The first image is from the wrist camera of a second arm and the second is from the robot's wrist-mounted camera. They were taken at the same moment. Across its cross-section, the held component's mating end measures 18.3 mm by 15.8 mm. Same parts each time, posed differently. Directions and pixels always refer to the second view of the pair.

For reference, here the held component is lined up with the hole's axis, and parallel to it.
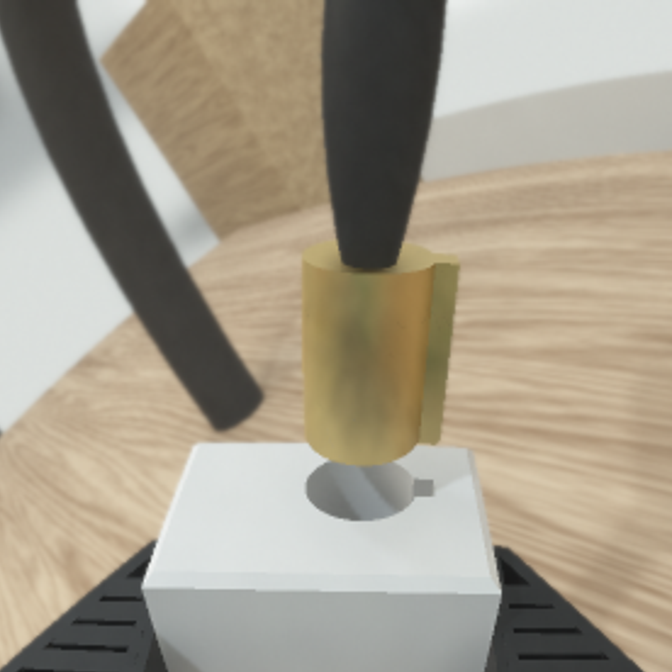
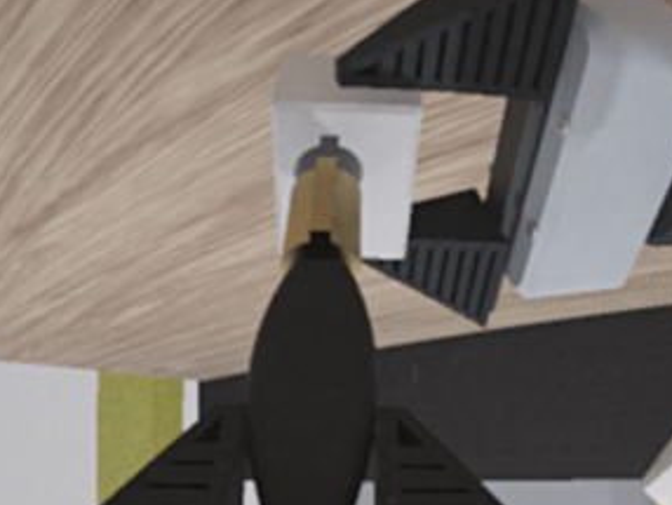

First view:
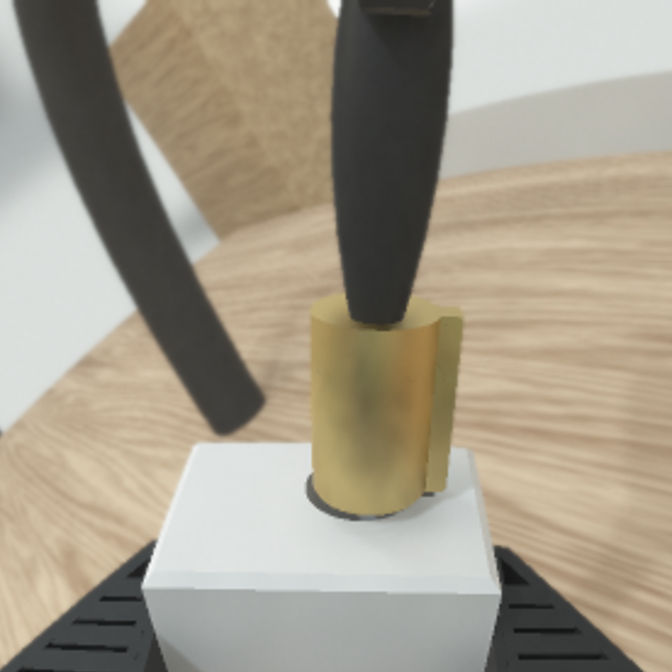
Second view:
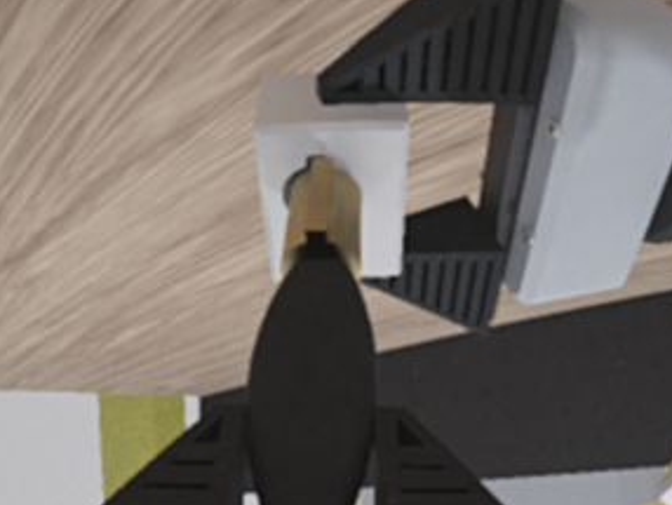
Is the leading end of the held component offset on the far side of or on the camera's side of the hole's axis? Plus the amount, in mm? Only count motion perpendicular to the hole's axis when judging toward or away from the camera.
camera's side, 1.3 mm
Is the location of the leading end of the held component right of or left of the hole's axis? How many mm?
right, 2.1 mm
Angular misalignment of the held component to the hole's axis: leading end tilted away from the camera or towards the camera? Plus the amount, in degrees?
0°
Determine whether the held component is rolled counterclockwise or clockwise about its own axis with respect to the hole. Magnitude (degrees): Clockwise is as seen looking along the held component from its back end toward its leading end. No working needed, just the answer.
counterclockwise, 2°
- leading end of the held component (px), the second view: [326, 194]
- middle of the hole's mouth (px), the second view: [317, 194]
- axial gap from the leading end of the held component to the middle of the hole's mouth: 1.9 mm
